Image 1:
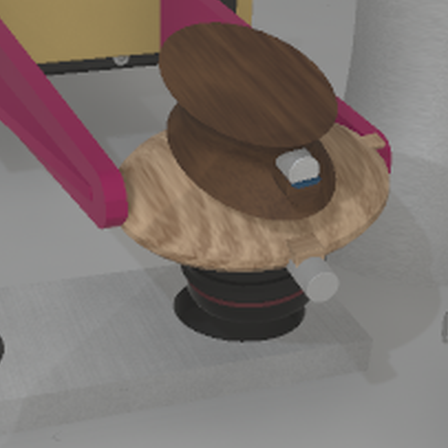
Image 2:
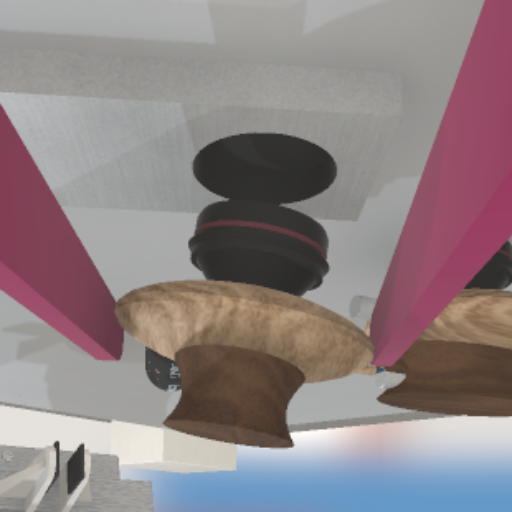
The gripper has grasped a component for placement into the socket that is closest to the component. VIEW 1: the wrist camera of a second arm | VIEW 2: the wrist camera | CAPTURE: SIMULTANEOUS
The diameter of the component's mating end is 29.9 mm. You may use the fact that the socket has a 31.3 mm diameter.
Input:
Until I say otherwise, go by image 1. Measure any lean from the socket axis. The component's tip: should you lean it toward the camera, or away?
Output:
toward

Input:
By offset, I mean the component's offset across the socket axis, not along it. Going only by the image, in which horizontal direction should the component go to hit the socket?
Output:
Leftward

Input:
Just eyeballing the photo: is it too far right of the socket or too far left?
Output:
It's too far right.

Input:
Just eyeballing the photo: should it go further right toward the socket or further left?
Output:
It should go further left.

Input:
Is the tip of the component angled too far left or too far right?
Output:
Too far right

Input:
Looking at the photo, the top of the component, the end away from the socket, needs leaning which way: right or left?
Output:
right

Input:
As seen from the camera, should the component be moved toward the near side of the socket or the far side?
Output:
far

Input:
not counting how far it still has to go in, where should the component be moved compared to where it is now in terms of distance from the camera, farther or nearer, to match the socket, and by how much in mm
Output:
farther, 5.9 mm

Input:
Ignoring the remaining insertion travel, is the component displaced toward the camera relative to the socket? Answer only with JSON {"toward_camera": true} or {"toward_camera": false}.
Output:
{"toward_camera": true}
